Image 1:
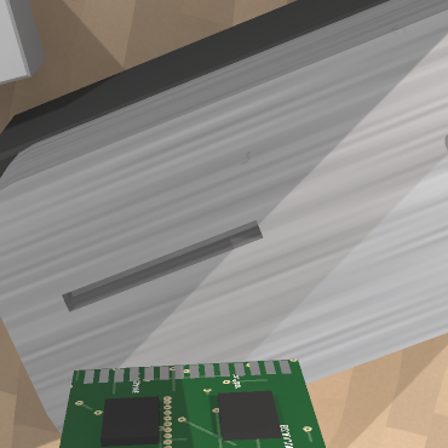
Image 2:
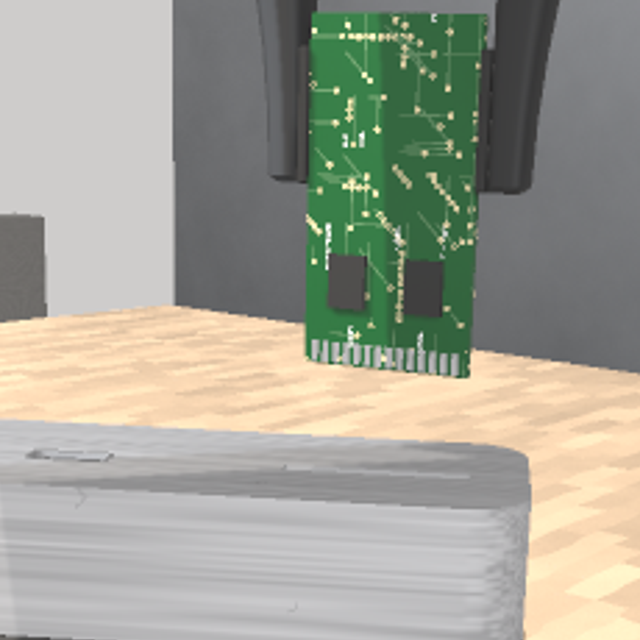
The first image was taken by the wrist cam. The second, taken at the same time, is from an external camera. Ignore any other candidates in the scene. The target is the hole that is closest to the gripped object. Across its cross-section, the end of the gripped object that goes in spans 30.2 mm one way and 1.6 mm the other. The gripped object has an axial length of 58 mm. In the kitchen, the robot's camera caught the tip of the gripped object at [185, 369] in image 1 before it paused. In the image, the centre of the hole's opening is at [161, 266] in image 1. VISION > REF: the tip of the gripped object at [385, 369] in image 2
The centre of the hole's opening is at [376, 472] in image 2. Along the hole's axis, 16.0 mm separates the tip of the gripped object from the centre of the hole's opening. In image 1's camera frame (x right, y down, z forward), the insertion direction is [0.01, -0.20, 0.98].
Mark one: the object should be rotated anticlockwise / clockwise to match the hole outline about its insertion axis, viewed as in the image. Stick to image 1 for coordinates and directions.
anticlockwise
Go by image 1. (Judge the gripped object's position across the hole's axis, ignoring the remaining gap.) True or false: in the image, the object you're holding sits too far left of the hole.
False
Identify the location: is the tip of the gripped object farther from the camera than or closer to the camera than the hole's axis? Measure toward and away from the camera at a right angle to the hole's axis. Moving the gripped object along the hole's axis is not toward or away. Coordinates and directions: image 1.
Farther
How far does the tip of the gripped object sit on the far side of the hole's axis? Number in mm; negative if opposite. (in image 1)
8.6
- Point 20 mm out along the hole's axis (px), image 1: [162, 323]
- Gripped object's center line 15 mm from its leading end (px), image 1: [189, 429]
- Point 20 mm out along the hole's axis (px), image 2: [380, 354]
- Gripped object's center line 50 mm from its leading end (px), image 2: [396, 64]
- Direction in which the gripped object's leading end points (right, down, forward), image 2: [-0.04, 0.96, 0.26]
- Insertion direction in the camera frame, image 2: [-0.04, 0.96, 0.26]
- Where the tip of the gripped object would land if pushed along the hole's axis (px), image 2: [382, 459]
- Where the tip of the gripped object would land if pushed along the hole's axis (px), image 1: [182, 319]
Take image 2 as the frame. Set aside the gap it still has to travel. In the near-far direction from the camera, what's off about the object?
It's too far from the camera.
